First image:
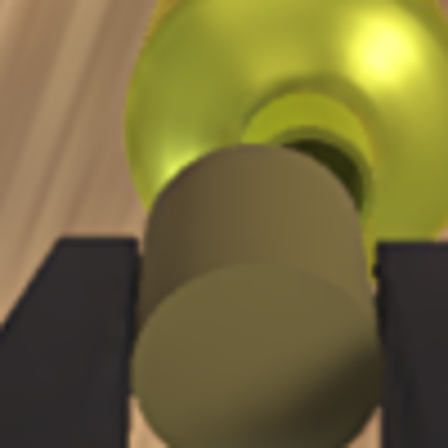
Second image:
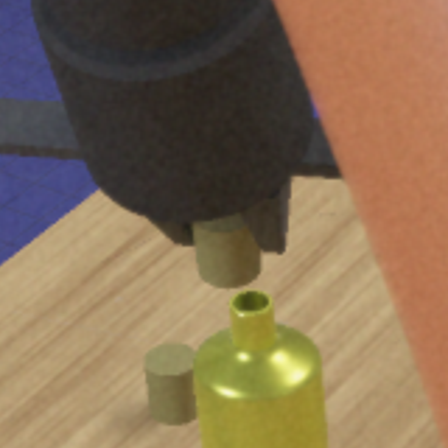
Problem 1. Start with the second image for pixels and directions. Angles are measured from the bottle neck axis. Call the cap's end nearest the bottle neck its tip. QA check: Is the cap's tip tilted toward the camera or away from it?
The tip is tilted 8° away from the camera.

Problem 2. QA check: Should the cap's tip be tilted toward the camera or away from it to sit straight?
The tip should be tilted 8° toward the camera.

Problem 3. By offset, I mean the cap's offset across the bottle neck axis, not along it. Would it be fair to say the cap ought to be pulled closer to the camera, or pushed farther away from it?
pulled

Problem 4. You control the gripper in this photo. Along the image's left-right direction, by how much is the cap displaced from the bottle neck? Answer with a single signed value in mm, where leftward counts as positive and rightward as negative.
+4.8 mm
